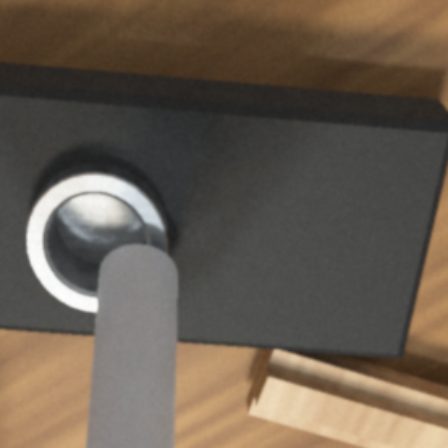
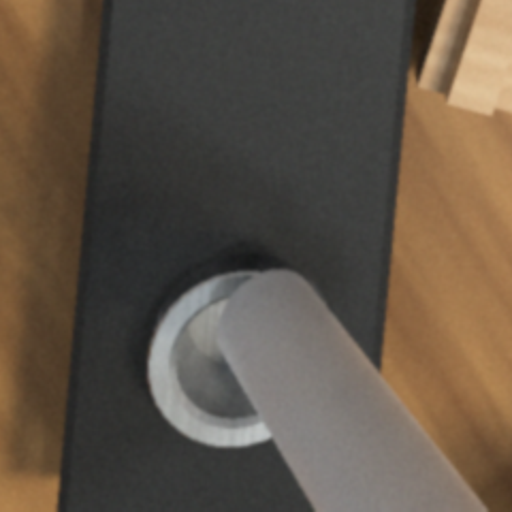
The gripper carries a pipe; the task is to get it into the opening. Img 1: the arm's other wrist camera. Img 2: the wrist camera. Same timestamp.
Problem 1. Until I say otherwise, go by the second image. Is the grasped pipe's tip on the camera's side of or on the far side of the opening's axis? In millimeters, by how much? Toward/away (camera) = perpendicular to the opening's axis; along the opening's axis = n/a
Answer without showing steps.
Camera's side, 8.7 mm

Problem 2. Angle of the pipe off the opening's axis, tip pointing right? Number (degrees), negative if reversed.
-20

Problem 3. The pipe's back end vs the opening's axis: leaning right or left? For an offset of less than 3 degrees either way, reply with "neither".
Right

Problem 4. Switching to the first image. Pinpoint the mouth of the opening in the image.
[96, 246]

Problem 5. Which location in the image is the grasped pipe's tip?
[138, 275]

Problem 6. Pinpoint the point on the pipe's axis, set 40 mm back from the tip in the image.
[131, 433]

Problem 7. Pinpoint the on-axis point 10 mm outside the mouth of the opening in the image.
[92, 265]

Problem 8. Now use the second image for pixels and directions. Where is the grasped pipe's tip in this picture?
[267, 319]

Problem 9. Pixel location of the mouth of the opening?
[239, 360]

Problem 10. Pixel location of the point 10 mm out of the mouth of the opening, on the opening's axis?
[234, 397]

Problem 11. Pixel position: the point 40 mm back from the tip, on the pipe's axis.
[365, 461]

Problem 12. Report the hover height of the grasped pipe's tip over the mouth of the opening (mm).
4.1 mm

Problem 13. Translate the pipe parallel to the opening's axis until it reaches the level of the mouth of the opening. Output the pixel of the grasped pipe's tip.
[268, 306]

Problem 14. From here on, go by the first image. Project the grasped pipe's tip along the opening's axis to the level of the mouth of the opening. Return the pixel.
[139, 267]
